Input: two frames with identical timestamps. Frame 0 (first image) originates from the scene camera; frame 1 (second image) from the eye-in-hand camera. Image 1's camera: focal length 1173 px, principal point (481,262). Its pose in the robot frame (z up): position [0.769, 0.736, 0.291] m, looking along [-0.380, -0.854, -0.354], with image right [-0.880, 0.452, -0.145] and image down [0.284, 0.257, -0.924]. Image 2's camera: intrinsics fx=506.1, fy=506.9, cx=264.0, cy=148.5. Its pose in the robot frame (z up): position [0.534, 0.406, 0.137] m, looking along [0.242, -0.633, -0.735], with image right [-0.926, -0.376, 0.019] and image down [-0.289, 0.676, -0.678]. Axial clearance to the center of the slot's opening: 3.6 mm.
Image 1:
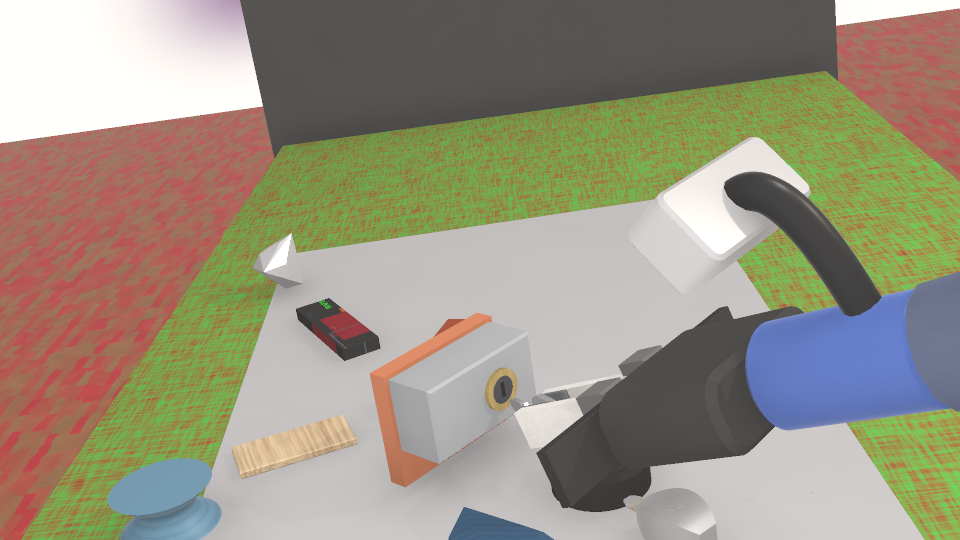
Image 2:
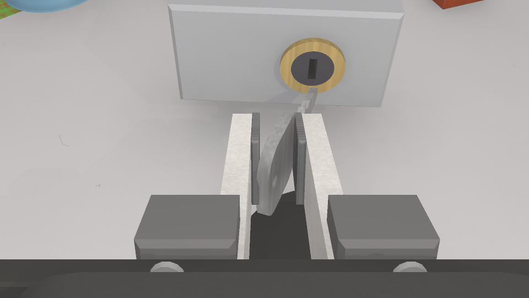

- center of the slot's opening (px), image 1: (503,389)
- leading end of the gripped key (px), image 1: (511,401)
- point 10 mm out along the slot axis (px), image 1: (518,394)
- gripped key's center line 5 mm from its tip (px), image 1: (517,403)
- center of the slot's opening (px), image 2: (312,69)
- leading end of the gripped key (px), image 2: (314,90)
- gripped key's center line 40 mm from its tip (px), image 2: (272,172)
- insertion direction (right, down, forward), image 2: [0.04, -0.73, 0.68]
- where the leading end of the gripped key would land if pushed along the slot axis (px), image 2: (314,83)
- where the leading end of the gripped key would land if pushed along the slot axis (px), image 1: (506,399)

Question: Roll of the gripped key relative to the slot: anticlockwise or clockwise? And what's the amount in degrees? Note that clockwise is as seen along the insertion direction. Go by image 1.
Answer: anticlockwise, 1 deg

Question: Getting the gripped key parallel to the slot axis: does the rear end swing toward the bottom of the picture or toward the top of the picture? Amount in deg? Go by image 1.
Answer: up, 6 deg

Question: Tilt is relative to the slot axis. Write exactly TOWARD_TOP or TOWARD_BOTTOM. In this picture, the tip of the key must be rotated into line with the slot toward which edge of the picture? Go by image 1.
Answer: TOWARD_BOTTOM

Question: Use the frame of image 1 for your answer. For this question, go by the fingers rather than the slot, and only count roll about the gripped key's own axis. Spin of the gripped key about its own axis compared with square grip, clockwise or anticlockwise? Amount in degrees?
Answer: clockwise, 1 deg

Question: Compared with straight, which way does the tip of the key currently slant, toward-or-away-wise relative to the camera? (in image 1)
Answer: Away from the camera

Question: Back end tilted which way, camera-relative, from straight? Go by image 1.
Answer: Toward the camera.

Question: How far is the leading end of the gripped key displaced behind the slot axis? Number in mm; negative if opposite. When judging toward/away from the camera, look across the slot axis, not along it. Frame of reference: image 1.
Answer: +4.2

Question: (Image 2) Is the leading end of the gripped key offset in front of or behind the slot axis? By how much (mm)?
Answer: behind, 5.8 mm

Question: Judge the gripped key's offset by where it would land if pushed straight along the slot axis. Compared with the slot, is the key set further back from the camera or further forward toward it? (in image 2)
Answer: Further back
